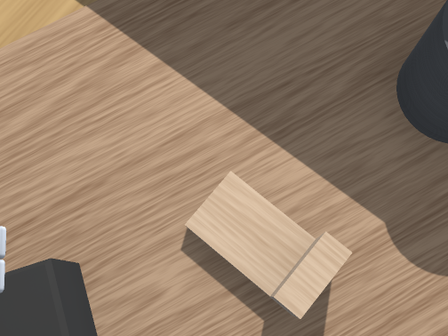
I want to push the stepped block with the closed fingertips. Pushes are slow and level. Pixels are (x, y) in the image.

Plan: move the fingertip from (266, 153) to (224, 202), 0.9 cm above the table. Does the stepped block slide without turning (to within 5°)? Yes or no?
No
